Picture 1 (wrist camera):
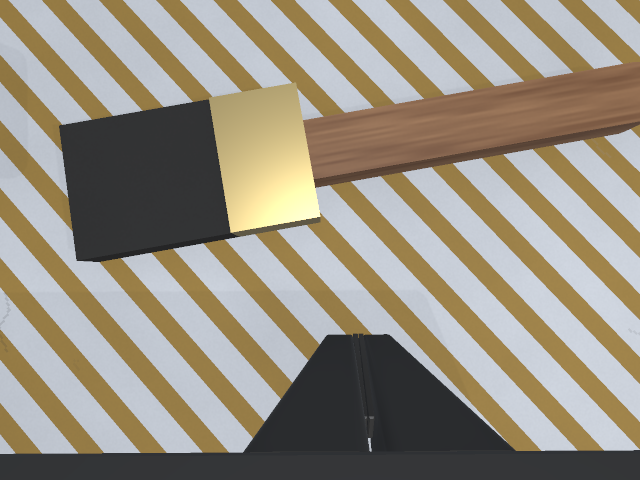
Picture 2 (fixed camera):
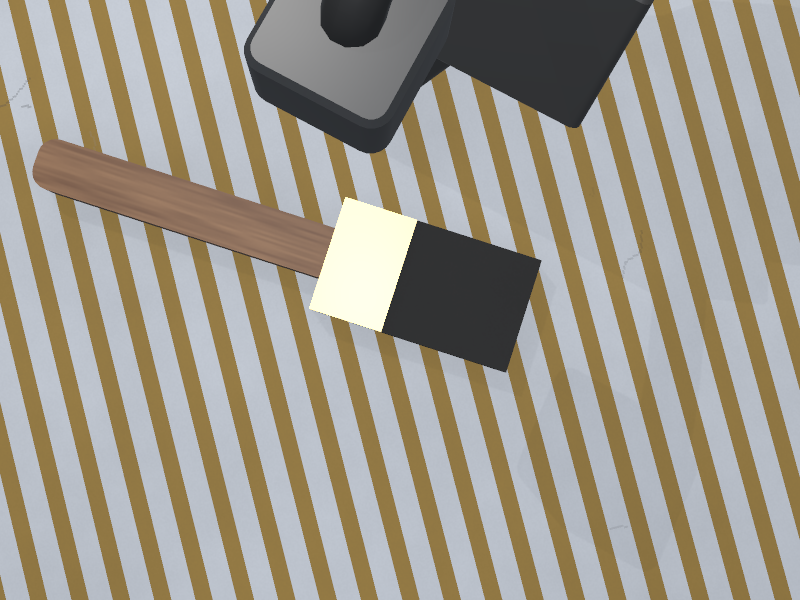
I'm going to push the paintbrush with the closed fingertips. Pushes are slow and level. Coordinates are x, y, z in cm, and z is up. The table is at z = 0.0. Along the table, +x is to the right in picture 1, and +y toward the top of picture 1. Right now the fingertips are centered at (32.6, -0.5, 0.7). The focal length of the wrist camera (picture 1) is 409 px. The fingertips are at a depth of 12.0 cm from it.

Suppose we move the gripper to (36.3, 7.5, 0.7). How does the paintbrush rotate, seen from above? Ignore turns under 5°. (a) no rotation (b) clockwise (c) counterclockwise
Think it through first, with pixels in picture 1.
The push goes from (357, 342) to (477, 80).
In picture 1, it goes mostly up.
The center of mass is at (315, 154).
The push's line passes right of the center of mass.
Pushing up, right of the center of mass, turns it counterclockwise.
Answer: c

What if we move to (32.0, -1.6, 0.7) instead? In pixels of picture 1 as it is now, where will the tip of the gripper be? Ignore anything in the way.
(339, 380)

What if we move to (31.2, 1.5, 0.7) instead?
(309, 273)

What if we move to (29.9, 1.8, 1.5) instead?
(265, 262)
